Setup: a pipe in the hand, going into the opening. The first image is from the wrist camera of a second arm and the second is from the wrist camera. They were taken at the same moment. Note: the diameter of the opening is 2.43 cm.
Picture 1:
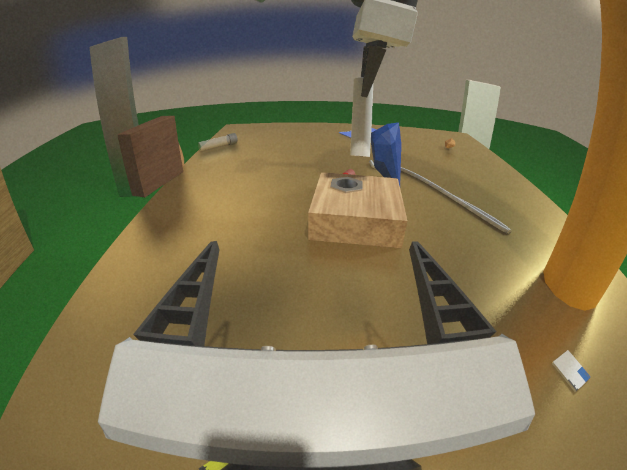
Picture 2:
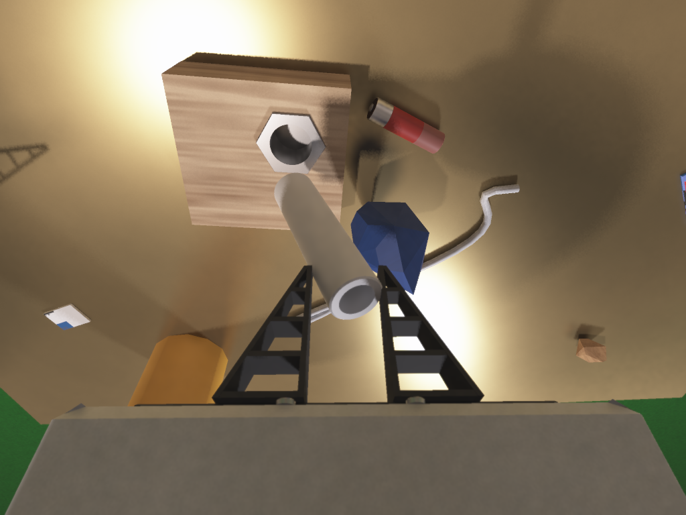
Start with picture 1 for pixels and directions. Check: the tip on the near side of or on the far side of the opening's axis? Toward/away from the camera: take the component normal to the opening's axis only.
far side
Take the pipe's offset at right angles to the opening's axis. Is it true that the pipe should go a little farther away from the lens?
No
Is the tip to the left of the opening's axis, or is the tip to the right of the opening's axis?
right
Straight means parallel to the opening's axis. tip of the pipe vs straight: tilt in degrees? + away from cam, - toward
-20.4°
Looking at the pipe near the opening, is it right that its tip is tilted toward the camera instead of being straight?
Yes
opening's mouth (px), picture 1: (346, 183)
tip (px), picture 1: (359, 156)
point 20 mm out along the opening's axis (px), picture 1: (347, 166)
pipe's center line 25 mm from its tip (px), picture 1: (361, 133)
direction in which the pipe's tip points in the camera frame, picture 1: [-0.05, 0.97, 0.24]
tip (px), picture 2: (294, 191)
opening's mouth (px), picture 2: (290, 145)
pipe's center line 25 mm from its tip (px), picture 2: (308, 215)
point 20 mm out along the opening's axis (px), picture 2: (287, 159)
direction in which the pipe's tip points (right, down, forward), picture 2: [-0.37, -0.59, 0.72]
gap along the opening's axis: 32 mm
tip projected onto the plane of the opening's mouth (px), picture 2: (298, 165)
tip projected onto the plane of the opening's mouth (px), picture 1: (357, 182)
